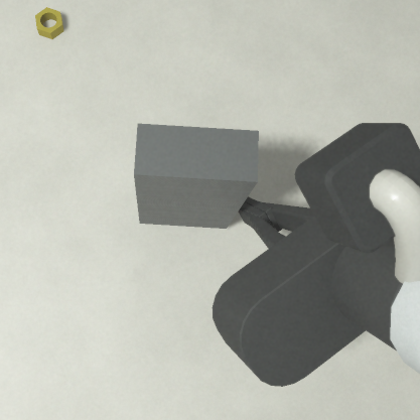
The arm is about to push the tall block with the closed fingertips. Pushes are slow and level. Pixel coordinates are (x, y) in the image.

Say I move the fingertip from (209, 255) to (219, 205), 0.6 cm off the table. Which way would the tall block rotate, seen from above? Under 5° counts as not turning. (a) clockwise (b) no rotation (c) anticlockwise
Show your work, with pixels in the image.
In the image, it goes mostly up.
The center of mass is at (189, 184). Projected to the push's height, it's at (184, 205).
The push's line passes right of the center of mass.
Pushing up, right of the center of mass, turns it counterclockwise.
Answer: c
